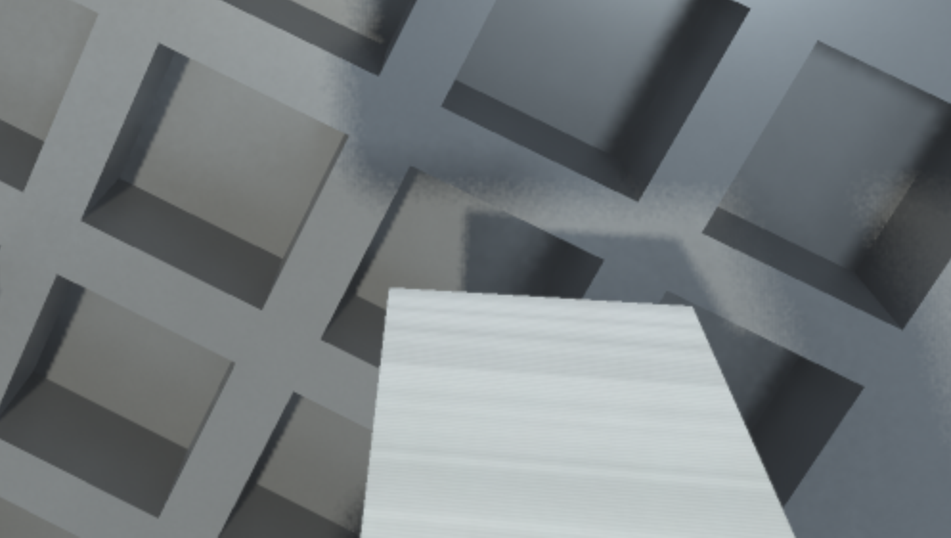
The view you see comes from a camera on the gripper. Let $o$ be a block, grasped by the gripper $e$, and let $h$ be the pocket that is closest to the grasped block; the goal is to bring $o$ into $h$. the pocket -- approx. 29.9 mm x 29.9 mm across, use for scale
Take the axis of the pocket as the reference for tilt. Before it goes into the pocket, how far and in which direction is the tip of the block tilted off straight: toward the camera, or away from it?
2° toward the camera
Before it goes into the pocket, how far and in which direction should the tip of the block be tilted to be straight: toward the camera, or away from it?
2° away from the camera
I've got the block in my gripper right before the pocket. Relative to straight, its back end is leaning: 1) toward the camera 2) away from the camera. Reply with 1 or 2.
2
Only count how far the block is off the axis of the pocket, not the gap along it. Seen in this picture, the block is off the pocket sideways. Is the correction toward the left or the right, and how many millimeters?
Toward the left, 7.5 mm
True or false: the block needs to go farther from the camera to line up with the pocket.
True
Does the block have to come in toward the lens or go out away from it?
out
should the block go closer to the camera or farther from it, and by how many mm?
farther from the camera, 8.3 mm
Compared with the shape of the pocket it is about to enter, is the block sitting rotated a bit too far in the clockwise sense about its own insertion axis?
No
